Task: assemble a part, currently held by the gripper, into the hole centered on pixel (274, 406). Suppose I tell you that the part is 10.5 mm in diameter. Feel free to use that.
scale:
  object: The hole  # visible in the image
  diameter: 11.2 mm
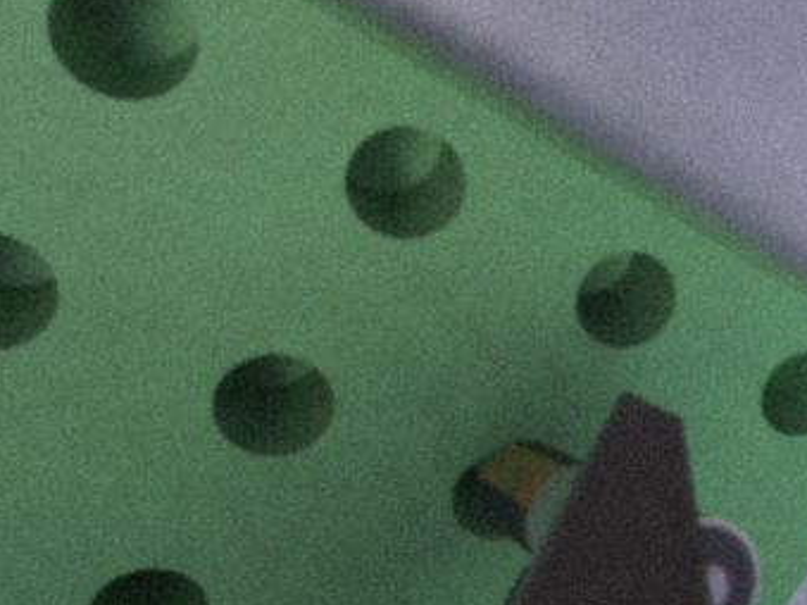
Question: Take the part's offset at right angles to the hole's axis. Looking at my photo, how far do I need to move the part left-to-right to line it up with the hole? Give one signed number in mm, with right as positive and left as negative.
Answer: -21.4 mm

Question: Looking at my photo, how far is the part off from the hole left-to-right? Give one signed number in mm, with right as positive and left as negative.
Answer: +21.4 mm

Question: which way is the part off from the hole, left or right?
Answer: right

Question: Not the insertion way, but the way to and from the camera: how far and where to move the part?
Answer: 14.5 mm closer to the camera

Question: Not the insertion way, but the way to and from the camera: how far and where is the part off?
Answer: 14.5 mm too far from the camera

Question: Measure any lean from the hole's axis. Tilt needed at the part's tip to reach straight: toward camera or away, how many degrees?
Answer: Toward, 16°

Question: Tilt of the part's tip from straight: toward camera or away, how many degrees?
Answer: Away, 16°

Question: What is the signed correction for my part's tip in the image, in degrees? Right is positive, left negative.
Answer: 10°

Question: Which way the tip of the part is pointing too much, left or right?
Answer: It points too much to the left.
